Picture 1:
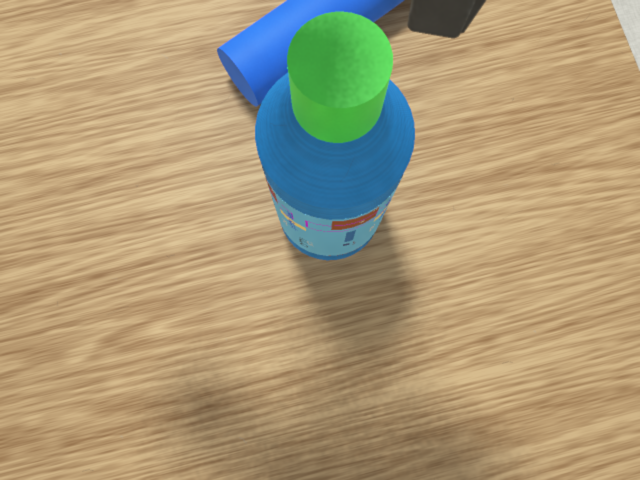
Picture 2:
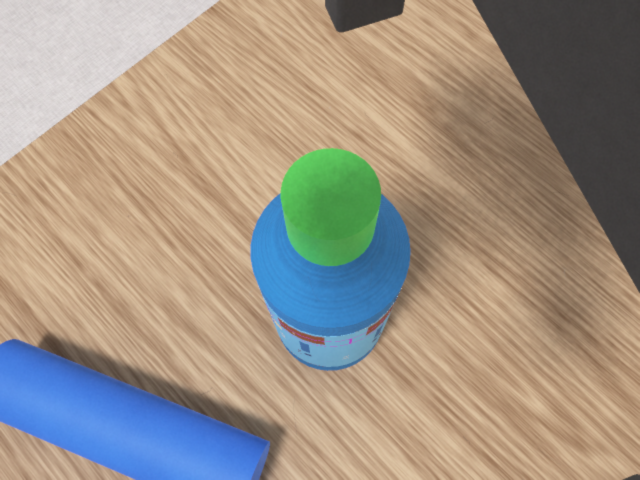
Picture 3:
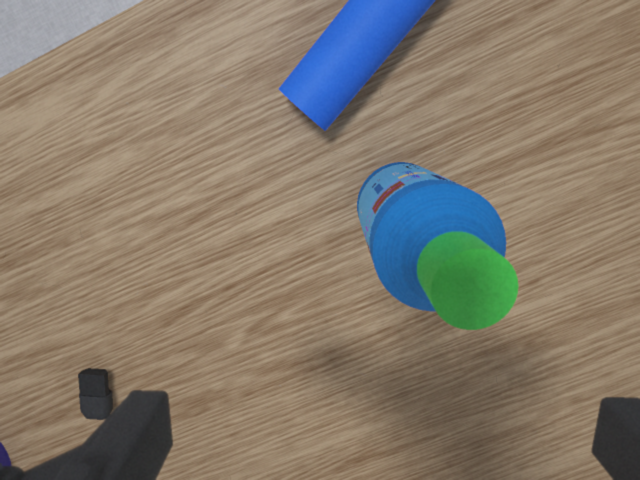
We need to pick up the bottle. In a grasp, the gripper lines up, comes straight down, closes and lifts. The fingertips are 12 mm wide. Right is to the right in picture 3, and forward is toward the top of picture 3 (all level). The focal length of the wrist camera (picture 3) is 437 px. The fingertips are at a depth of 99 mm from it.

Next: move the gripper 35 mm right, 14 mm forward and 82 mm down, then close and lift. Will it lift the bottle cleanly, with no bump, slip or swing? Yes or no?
Yes

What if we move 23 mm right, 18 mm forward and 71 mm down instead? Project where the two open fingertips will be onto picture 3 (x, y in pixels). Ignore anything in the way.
[293, 256] and [551, 258]

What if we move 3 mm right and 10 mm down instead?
[197, 393] and [583, 398]

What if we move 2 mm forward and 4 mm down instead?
[177, 401] and [584, 407]
